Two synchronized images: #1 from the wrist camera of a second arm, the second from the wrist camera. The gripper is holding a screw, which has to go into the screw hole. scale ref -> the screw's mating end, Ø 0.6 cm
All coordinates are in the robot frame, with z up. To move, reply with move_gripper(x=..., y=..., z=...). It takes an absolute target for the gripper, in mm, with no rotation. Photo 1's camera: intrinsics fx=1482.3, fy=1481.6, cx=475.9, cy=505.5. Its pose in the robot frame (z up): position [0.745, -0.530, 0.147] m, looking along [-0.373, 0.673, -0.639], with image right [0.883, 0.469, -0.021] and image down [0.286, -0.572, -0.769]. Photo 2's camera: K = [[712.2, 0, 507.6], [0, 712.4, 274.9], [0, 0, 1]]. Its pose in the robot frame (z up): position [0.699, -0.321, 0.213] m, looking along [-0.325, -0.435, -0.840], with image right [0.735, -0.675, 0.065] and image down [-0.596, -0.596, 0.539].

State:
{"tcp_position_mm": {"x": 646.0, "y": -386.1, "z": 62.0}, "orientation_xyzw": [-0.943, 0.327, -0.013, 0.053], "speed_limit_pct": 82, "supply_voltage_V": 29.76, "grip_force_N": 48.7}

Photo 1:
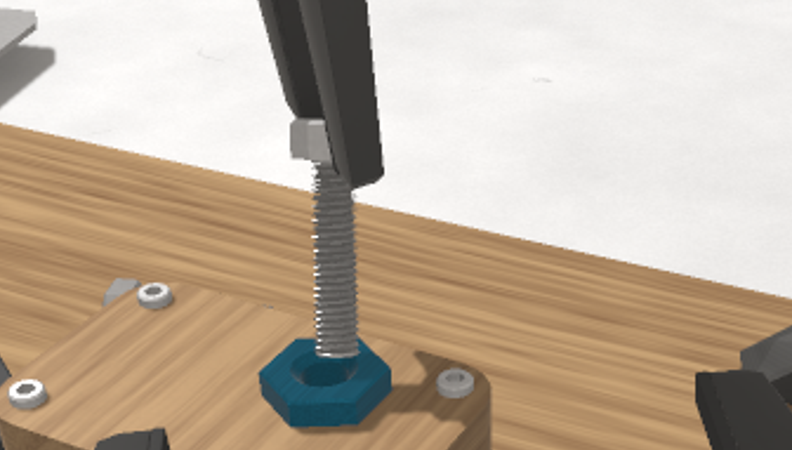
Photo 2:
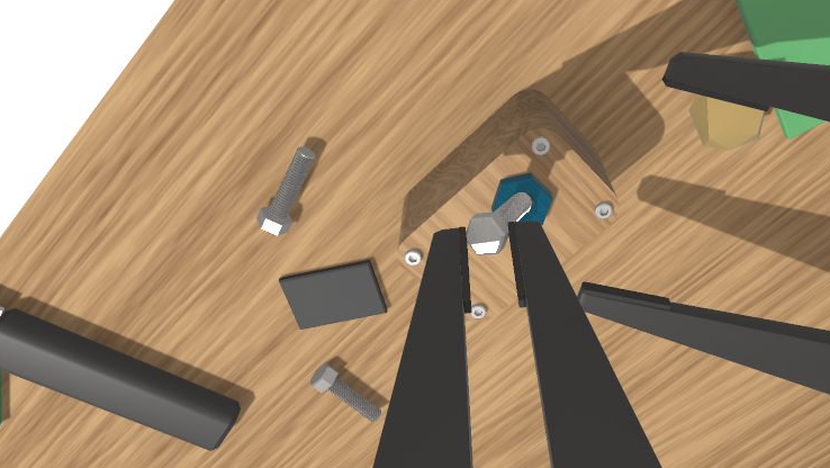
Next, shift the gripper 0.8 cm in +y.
move_gripper(x=646.0, y=-378.1, z=62.0)
